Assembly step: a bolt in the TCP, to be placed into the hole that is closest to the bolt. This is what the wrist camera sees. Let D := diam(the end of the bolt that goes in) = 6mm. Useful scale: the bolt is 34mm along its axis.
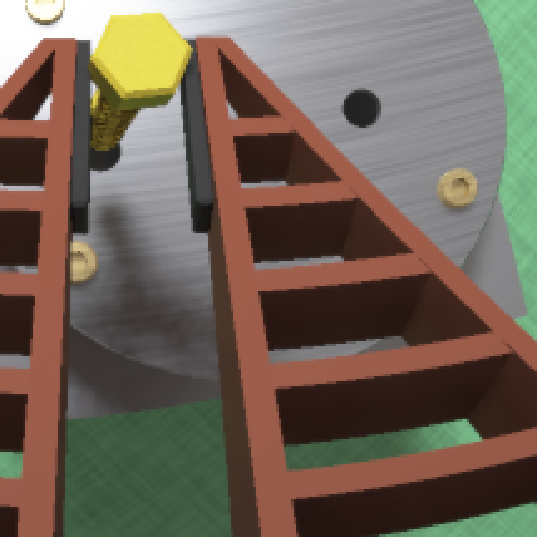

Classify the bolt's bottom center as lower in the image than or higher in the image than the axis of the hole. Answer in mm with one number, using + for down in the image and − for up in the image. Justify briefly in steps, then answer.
Bottom at (101, 131), hole at (99, 150)
Gap along the axis ≈ 17.7 mm
Pushed straight in, it lands at (96, 151)
Its miss has a component of 0.6 px down in the image
Scale that way ≈ 6.15 px/mm
Offset = 0.6 / 6.15 = 0.1 mm
Final answer: 0.1
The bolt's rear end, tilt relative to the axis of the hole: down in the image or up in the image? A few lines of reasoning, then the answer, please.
Bottom at (101, 131)
30 mm back along its center line: (137, 64)
If it were straight, that would be at (113, 79)
The difference has a component of 16.3 px up in the image
At about 8.87 px/mm, that's 16.3 / 8.87 = 1.8 mm
Its rear end leans asin(1.8 / 30) = 3° that way, so its bottom points down in the image
Final answer: up
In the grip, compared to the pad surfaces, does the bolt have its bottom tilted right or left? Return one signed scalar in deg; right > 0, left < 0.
-8
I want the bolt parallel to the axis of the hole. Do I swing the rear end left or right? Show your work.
Bottom at (101, 131)
30 mm back along its center line: (137, 64)
If it were straight, that would be at (113, 79)
The difference has a component of 24.0 px right
At about 9.46 px/mm, that's 24.0 / 9.46 = 2.5 mm
Its rear end leans asin(2.5 / 30) = 5° that way, so its bottom points left
Final answer: left
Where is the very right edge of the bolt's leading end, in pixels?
(122, 131)
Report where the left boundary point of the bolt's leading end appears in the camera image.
(79, 130)
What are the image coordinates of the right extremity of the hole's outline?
(121, 151)
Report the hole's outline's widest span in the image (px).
43 px
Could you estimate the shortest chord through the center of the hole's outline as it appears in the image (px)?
41 px
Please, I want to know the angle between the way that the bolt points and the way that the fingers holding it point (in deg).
63 degrees
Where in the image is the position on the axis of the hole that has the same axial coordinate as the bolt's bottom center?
(105, 130)
